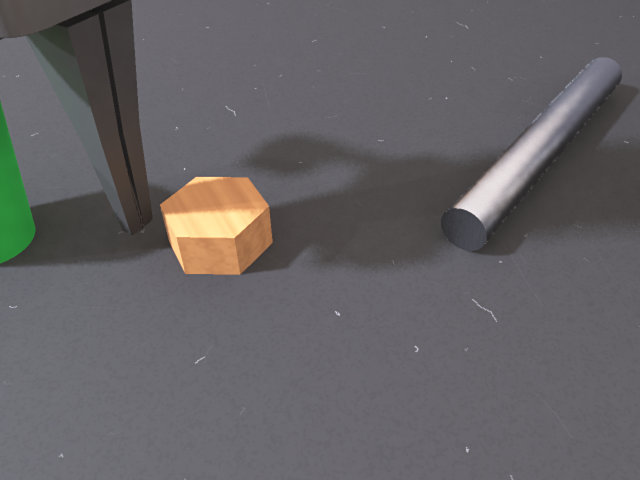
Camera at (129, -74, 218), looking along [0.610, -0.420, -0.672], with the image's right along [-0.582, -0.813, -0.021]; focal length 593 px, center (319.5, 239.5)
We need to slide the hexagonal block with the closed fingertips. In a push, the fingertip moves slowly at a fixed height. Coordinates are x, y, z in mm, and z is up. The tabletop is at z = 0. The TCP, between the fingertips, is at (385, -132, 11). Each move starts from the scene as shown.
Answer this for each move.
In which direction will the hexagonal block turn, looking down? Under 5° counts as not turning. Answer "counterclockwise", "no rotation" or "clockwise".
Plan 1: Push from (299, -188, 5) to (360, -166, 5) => no rotation
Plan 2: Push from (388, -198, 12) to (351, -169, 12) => clockwise
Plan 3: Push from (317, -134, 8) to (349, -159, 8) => no rotation
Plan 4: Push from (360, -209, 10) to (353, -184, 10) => clockwise
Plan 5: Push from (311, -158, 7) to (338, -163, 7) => no rotation
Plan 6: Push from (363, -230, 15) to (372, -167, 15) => counterclockwise
